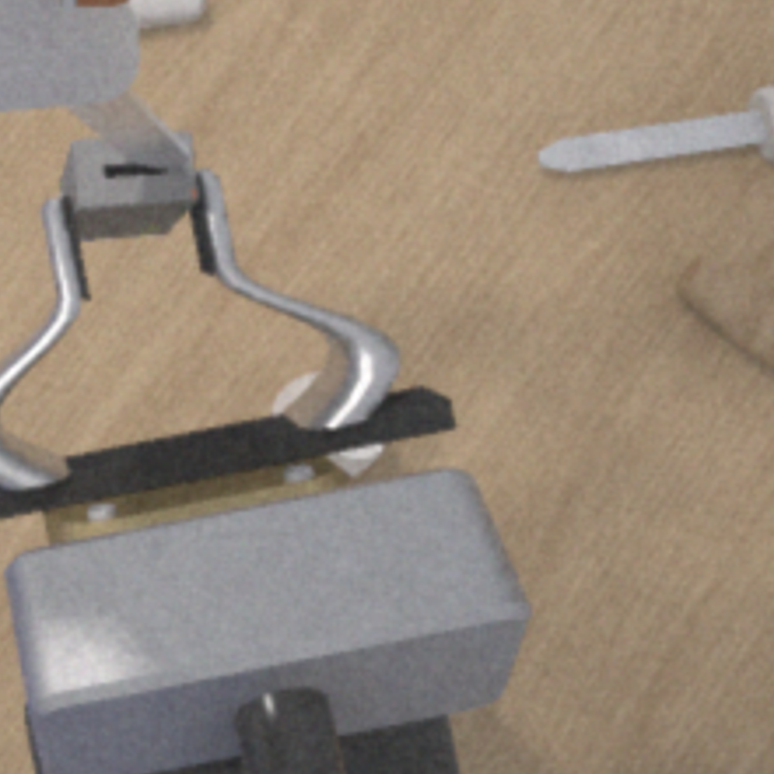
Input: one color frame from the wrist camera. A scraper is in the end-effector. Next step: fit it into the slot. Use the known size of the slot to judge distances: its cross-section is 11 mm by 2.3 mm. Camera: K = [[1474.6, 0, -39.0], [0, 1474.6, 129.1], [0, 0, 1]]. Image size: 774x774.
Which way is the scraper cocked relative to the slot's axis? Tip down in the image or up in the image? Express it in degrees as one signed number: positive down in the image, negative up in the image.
1

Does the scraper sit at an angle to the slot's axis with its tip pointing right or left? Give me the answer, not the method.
Right

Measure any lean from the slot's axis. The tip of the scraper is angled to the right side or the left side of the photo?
It is angled to the right side.

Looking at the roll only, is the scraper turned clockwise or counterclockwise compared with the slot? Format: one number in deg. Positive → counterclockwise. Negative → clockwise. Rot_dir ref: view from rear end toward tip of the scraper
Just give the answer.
-3

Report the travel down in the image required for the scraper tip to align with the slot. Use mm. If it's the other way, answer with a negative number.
0.7

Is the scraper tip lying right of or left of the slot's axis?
Right

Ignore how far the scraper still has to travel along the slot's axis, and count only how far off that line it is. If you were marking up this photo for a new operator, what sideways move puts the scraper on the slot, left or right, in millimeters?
Left, 5.8 mm

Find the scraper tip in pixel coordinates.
(169, 164)

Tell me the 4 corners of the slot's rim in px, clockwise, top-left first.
(103, 165), (166, 160), (167, 173), (104, 178)

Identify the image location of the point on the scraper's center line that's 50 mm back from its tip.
(96, 96)

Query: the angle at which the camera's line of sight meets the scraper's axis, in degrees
16°

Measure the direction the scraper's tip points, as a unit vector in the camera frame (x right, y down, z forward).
[0.34, 0.21, 0.92]

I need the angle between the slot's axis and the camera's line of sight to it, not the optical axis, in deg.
12°

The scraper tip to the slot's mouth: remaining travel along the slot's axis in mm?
Unclear from nearly end-on: probably 0 to 9 mm. A side view would settle it.

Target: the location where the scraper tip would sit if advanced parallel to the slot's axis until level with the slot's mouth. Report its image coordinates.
(168, 165)

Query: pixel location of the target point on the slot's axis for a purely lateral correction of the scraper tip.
(135, 168)
